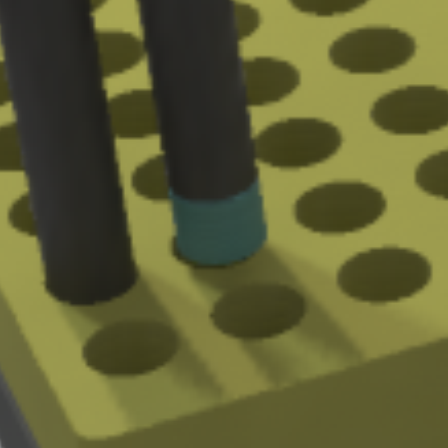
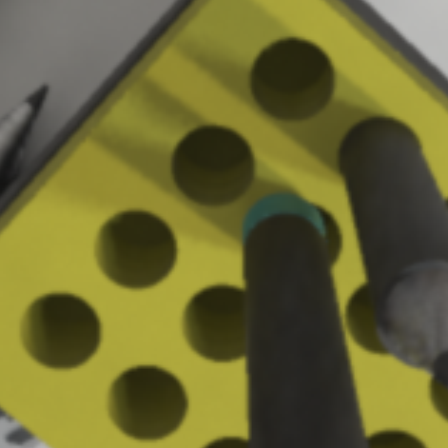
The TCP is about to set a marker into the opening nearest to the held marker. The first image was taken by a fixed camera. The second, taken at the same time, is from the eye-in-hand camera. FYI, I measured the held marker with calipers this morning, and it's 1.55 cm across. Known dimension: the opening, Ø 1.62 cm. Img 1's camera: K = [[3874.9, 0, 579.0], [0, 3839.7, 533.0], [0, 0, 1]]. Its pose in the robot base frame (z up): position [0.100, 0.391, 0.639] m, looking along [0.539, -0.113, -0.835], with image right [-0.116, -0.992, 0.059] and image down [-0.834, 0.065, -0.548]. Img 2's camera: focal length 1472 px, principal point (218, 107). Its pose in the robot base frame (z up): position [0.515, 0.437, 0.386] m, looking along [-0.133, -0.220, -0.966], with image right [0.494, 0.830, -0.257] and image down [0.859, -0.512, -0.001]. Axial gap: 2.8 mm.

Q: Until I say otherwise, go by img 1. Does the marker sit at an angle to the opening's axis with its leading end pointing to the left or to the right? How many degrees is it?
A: right, 0.3°
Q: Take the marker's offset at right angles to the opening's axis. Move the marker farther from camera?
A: Yes
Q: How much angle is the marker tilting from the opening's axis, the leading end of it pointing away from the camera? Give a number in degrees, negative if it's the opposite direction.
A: -1.4
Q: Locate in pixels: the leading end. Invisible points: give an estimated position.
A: (223, 242)
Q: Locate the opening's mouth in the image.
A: (216, 241)
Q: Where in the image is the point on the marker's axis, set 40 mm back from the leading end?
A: (191, 42)
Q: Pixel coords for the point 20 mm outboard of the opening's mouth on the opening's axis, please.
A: (201, 145)
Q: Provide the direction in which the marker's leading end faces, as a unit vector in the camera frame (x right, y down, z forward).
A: [0.07, 0.78, 0.62]
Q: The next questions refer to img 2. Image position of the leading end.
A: (282, 230)
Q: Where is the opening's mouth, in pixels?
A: (300, 241)
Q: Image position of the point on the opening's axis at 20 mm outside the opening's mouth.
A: (303, 275)
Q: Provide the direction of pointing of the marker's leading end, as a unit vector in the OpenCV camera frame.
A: [0.01, -0.23, 0.97]
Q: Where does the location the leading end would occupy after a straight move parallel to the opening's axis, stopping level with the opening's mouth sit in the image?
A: (282, 225)
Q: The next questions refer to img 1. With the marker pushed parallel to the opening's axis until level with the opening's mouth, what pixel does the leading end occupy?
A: (225, 256)
